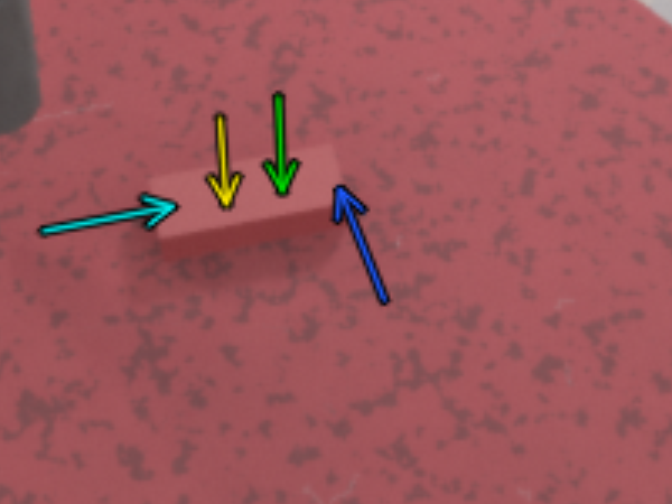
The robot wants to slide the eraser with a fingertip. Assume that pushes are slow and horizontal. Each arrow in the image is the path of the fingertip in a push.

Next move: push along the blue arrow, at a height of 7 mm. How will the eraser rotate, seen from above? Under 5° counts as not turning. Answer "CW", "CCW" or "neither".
CCW
